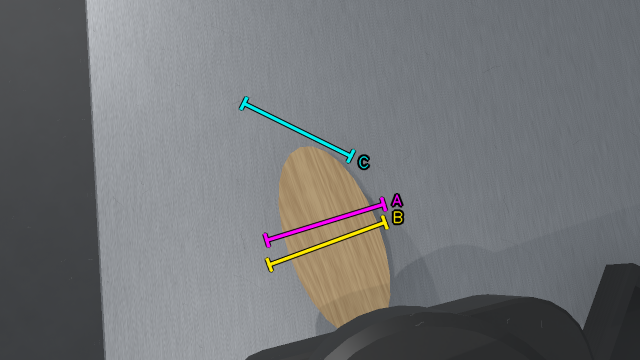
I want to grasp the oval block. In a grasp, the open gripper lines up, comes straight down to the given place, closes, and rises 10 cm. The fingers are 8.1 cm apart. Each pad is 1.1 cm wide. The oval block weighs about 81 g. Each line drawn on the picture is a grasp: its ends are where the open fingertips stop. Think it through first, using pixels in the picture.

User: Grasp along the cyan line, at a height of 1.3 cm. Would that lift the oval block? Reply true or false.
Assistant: Open fingertips: [243, 103] and [350, 156]
Way in: clear.
Between the pads: nothing. They close 0.1 cm to the side of it.
Answer: false
